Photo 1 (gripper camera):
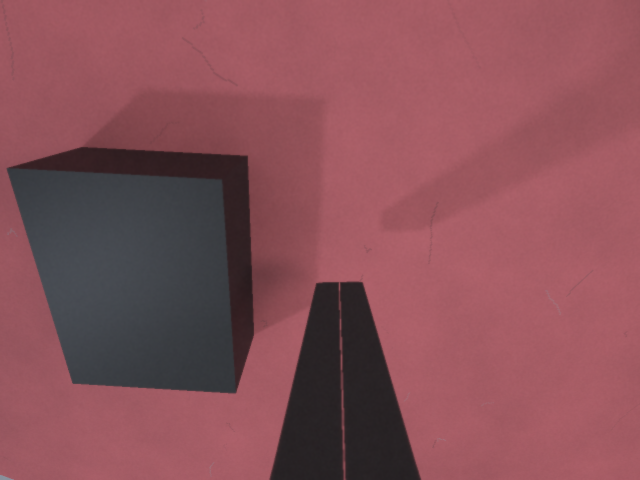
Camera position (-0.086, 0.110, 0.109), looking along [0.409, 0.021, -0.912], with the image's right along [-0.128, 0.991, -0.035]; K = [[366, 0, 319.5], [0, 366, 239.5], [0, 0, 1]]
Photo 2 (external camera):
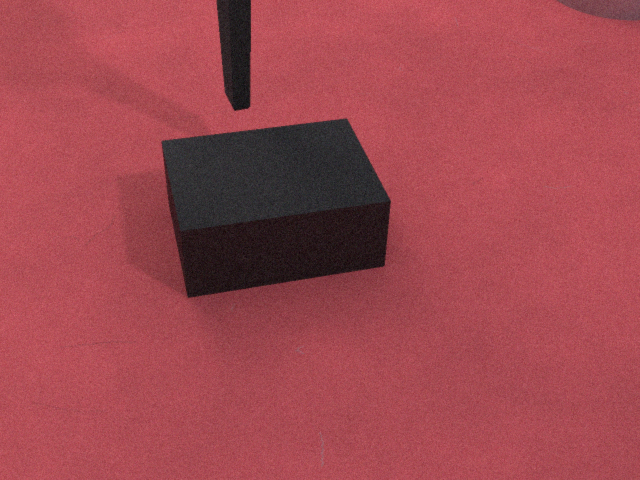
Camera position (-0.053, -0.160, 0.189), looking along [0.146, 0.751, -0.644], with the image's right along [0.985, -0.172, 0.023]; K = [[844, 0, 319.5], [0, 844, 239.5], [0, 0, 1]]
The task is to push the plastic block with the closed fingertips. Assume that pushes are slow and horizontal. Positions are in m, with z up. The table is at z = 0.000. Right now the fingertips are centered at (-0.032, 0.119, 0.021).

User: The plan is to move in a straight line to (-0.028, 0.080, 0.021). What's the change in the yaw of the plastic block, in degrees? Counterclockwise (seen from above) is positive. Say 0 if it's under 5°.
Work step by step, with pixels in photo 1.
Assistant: The push goes from (339, 290) to (200, 285).
In photo 1, it goes mostly left.
The center of mass is at (159, 270). Projected to the push's height, it's at (147, 283).
The push's line passes through the center of mass.
Pushing left, through the center of mass, slides it with almost no turn.
Answer: 0
